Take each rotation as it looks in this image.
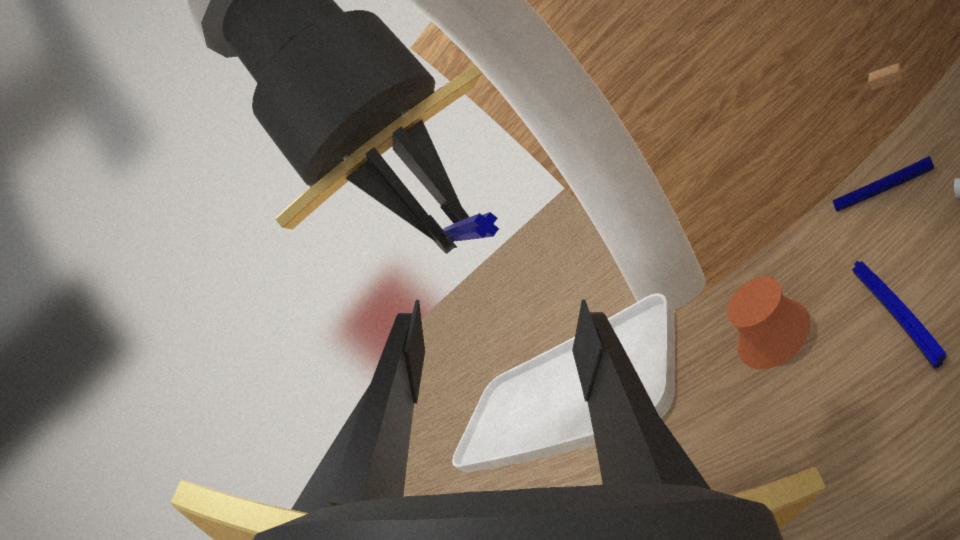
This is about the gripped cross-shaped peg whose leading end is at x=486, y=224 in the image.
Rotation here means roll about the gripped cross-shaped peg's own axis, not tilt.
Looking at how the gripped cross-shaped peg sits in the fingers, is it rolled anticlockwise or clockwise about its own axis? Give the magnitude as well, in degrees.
13° anticlockwise
